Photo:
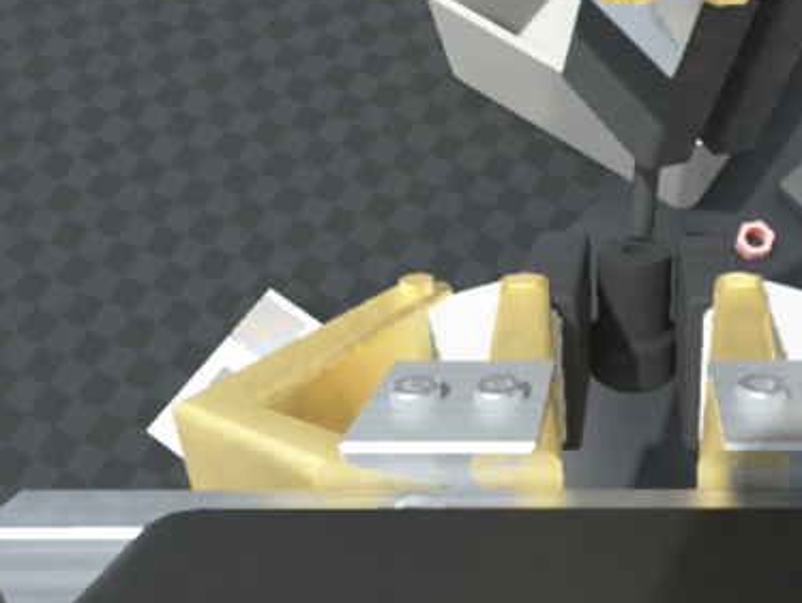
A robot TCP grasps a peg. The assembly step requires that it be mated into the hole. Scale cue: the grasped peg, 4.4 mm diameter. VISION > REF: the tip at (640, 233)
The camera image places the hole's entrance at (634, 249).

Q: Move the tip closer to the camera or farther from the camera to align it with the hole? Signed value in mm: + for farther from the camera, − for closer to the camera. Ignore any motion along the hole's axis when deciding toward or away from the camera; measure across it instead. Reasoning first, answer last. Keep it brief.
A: Tip at (640, 233), hole at (634, 249)
Gap along the axis ≈ 1.0 mm
Pushed straight in, it lands at (640, 238)
Its miss has a component of 11.0 px farther from the camera
Scale that way ≈ 2.13 px/mm
Offset = 11.0 / 2.13 = 5.2 mm
Answer: -5.2
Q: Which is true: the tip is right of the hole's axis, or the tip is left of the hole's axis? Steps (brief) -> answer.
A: Tip at (640, 233), hole at (634, 249)
Gap along the axis ≈ 1.0 mm
Pushed straight in, it lands at (640, 238)
Its miss has a component of 5.6 px right
Scale that way ≈ 5.87 px/mm
Offset = 5.6 / 5.87 = 1.0 mm
Answer: right
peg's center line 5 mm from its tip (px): (643, 205)
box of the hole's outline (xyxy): [620, 244, 648, 255]
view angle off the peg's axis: 74 degrees
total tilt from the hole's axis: 7 degrees
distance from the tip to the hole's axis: 5.3 mm
